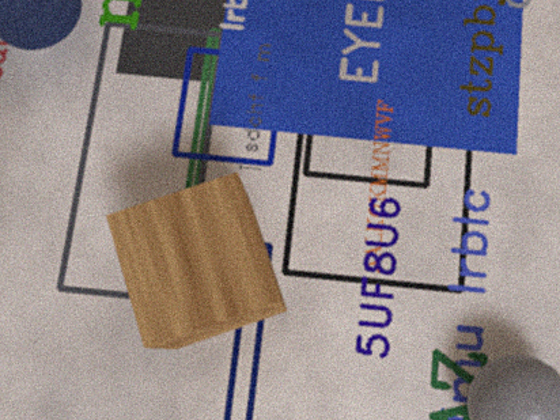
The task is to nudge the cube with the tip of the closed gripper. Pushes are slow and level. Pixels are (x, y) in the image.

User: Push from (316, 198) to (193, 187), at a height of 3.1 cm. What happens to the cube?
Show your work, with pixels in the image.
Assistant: In the image, it goes mostly left.
The center of mass is at (204, 267).
The push's line passes above the center of mass.
Pushing left, above the center of mass, turns it counterclockwise.
Answer: It slides, and turns counterclockwise by about 35° (seen from above).
